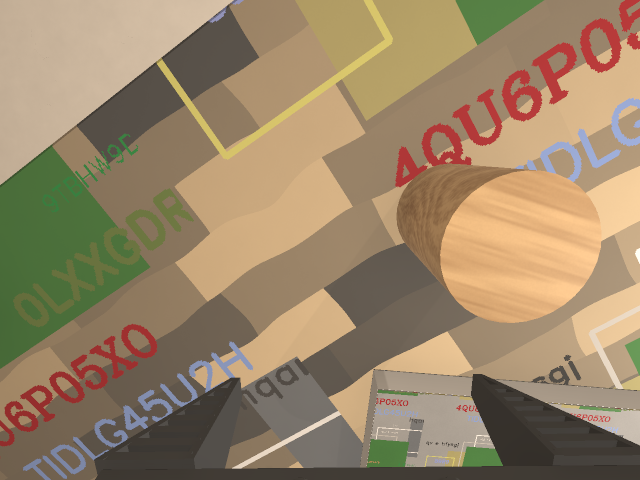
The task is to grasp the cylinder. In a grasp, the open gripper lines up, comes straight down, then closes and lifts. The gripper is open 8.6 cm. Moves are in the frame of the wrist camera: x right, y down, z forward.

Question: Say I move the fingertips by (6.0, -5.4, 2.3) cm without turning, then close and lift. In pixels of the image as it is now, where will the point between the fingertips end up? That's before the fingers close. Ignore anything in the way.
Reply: (485, 240)

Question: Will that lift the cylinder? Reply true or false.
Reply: true

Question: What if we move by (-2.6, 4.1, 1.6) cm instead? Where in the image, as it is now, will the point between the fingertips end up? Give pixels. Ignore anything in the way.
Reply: (289, 466)

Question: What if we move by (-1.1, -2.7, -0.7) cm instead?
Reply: (327, 318)

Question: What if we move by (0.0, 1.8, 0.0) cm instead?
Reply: (355, 434)

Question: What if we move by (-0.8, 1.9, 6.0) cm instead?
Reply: (330, 373)

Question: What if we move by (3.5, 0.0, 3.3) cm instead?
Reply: (421, 355)
